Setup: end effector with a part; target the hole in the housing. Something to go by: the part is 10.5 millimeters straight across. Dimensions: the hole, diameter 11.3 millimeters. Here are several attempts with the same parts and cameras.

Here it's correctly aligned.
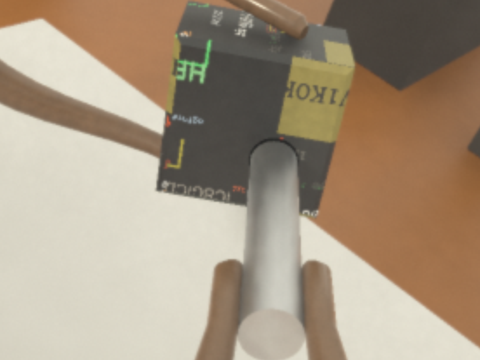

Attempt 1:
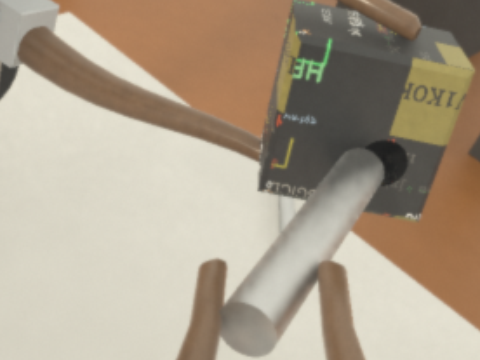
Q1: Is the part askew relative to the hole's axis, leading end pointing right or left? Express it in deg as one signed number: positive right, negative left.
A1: +21
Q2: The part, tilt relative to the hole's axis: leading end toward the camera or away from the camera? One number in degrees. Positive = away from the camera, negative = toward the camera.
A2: +7

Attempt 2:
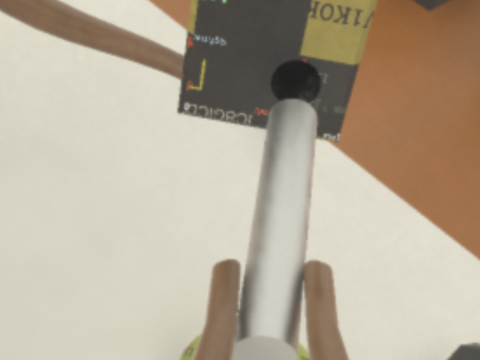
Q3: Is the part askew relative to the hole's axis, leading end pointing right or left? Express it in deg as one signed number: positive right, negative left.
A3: +3
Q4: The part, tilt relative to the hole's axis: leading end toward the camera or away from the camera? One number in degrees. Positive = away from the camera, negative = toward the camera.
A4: -9
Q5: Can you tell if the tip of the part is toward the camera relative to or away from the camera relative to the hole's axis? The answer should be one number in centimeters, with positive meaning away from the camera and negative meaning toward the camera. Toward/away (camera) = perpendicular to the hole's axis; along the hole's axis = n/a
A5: +0.30

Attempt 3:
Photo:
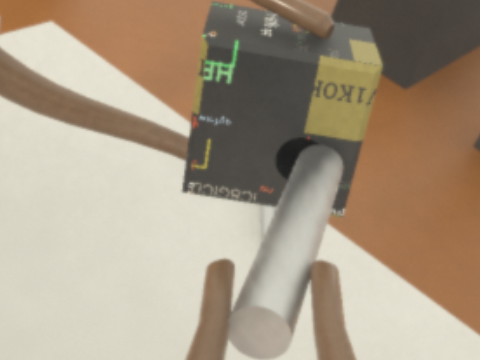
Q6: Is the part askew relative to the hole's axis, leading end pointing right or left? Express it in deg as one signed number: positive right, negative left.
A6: +11
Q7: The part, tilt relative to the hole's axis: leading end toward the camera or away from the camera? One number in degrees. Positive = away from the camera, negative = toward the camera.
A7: +2
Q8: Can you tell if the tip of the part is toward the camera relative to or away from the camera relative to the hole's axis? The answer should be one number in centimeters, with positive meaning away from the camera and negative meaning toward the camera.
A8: +0.10

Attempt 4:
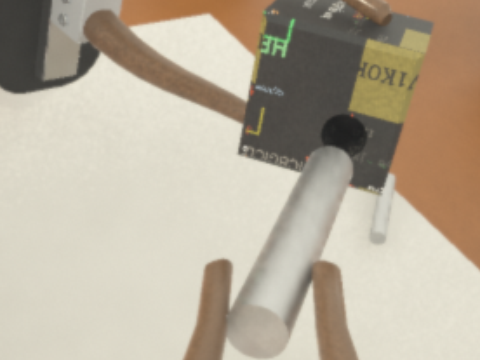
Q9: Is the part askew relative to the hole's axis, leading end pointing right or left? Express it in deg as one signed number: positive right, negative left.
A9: 0
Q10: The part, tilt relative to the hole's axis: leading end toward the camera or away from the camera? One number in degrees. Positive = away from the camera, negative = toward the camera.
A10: 0
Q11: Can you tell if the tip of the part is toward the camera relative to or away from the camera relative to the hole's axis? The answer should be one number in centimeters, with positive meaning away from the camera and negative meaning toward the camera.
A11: 0.00
